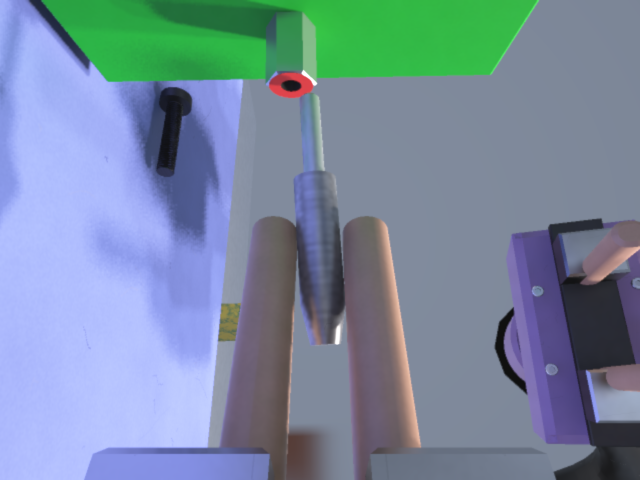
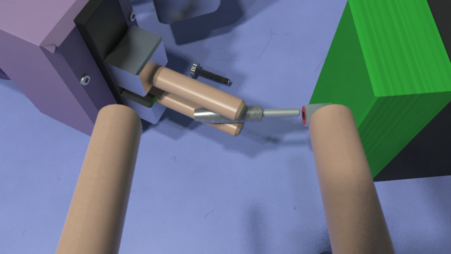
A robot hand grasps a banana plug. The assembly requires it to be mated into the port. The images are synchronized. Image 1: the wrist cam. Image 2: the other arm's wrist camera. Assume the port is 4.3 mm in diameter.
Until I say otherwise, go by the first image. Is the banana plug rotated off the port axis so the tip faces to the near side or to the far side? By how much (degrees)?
Far side, 2 deg
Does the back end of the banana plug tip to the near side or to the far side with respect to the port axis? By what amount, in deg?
Near side, 2 deg
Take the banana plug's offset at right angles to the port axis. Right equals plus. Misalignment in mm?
4 mm
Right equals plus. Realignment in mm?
-4 mm
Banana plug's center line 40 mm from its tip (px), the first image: [322, 293]
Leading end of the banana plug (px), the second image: [299, 112]
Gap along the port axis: 3 mm
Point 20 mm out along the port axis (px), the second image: [262, 119]
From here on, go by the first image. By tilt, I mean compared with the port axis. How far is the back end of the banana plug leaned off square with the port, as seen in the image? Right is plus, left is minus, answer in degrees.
2°
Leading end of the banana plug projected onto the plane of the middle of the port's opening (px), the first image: [308, 84]
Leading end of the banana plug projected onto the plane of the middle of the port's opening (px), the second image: [305, 111]
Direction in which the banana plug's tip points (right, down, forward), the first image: [-0.07, -0.96, 0.26]
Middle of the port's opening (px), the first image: [291, 85]
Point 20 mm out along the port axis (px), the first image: [291, 178]
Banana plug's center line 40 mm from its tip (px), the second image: [213, 114]
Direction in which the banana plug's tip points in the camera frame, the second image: [1.00, -0.03, 0.06]
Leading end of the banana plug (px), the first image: [309, 96]
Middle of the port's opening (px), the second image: [303, 115]
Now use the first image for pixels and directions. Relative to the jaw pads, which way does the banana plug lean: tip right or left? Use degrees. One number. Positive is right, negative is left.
-4
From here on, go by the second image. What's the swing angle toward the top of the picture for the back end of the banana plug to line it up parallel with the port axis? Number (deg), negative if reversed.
-3
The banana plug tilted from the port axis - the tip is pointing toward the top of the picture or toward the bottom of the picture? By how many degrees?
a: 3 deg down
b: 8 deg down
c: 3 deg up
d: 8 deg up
a
